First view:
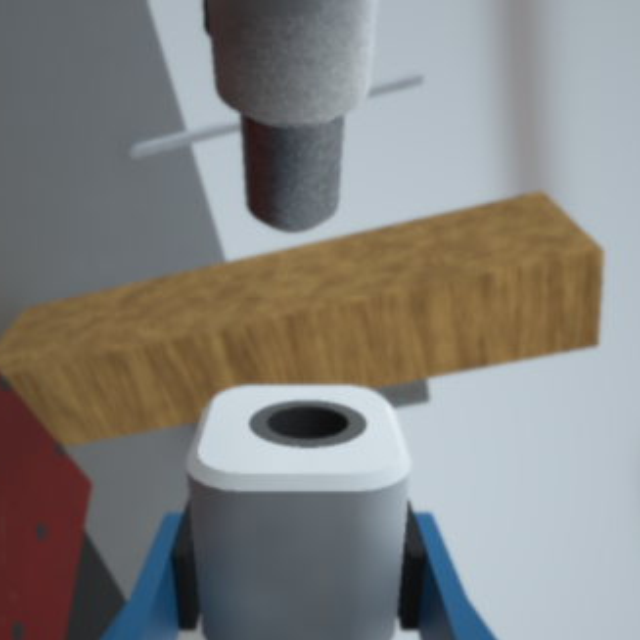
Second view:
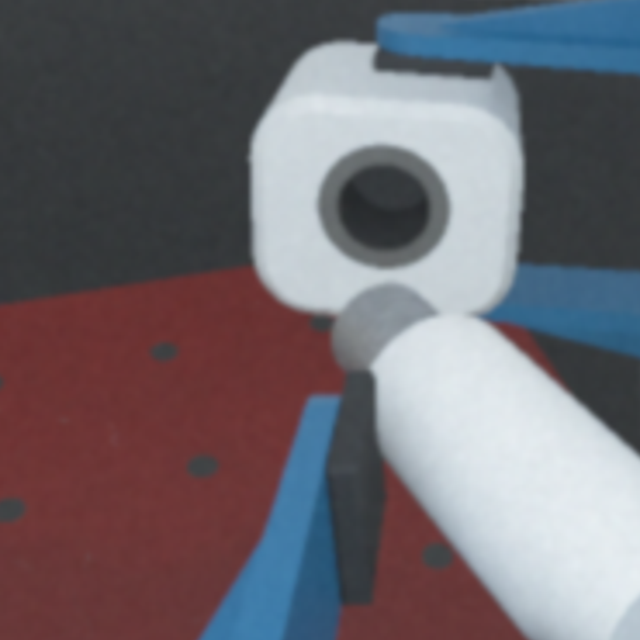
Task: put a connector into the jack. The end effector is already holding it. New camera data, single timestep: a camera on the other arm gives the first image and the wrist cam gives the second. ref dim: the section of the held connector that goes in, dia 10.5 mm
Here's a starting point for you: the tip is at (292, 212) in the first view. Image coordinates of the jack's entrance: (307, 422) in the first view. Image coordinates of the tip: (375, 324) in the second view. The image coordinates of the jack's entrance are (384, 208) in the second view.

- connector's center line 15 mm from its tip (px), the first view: (292, 71)
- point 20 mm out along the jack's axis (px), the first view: (308, 269)
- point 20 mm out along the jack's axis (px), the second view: (368, 278)
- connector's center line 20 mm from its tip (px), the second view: (468, 422)
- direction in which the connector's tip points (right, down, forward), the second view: [-0.49, -0.41, 0.77]
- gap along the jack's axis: 27 mm
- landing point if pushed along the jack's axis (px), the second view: (395, 224)
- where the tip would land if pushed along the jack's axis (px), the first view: (293, 426)

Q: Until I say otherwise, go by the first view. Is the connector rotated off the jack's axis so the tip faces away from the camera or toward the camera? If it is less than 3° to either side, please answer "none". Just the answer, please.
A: away

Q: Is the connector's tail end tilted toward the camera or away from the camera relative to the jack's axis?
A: toward

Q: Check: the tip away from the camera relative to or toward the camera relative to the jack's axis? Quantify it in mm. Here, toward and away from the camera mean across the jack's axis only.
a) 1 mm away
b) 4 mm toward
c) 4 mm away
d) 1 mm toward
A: d
